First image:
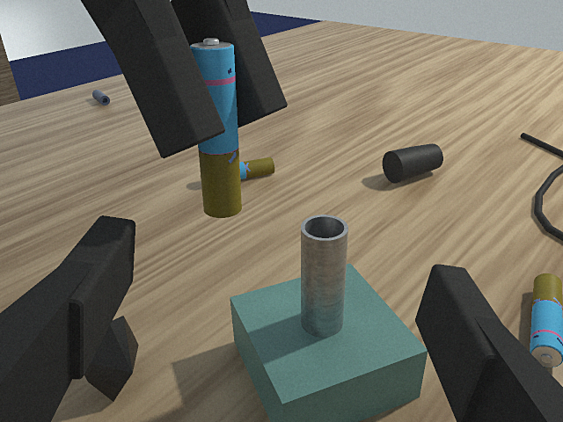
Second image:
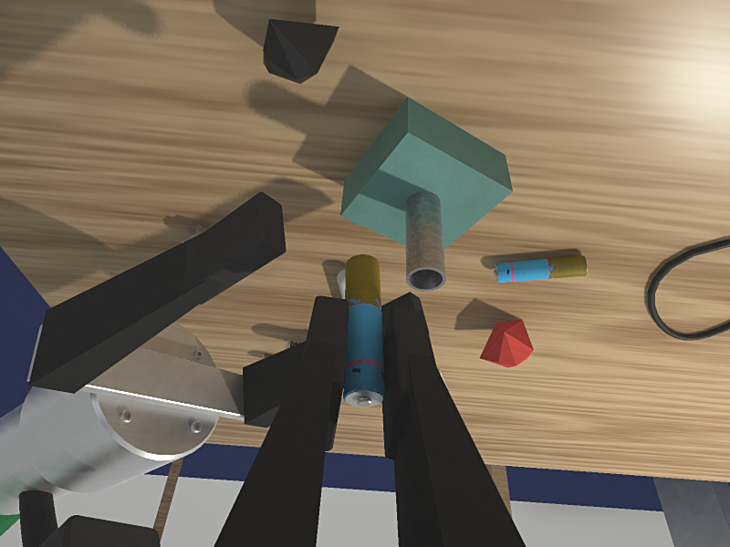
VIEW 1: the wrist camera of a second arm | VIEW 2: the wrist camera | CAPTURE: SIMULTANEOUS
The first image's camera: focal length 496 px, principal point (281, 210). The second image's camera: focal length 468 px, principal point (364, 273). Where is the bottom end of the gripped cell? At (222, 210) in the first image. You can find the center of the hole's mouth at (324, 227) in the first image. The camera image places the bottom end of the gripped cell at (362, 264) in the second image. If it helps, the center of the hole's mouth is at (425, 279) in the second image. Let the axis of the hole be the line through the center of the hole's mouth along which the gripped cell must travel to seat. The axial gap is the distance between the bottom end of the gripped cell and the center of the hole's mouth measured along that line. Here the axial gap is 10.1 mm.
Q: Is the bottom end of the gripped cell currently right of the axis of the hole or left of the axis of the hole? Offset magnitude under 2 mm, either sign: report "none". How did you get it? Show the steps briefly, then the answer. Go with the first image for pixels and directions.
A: Leading end at (222, 210), hole at (324, 227)
Gap along the axis ≈ 10.1 mm
Pushed straight in, it lands at (225, 240)
Its miss has a component of 98.8 px left
Scale that way ≈ 3.42 px/mm
Offset = 98.8 / 3.42 = 28.9 mm
=> Left

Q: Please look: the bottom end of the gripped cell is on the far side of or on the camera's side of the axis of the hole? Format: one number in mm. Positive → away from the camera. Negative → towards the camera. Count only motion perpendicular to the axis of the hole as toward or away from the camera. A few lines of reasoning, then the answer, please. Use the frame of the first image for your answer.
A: The first image: leading end at (222, 210), hole at (324, 227)
The second image: leading end at (362, 264), hole at (425, 279)
Let g be the gap along the axis, d the offset away from the first image's camera, and s the offset to the right in the first image
s ≈ -28.9 mm
In the first image it looks 3.9 mm out along the axis: 0.84 g + 0.54 d + 0.06 s = 3.9
In the second image it looks -19.2 mm across the axis (right is positive): 0.86 d + 0.52 s = -19.2
Solving: g = 9.8 mm, d = -4.9 mm
=> -4.9

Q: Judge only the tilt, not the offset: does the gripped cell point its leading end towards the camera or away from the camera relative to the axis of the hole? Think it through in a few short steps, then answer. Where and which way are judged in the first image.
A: If it were straight, the gripped cell would be seen about 59° from end-on
It's seen about 63° from end-on
Its rear end leans 63 - 59 = 4° away from the camera, so its leading end points towards the camera
=> Towards
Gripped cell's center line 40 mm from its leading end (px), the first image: (212, 62)
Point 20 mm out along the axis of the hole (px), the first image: (325, 166)
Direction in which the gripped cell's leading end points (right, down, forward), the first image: [0.01, 0.89, 0.46]
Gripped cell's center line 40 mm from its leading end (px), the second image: (364, 384)
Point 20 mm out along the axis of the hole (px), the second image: (427, 328)
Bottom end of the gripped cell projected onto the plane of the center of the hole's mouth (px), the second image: (364, 240)
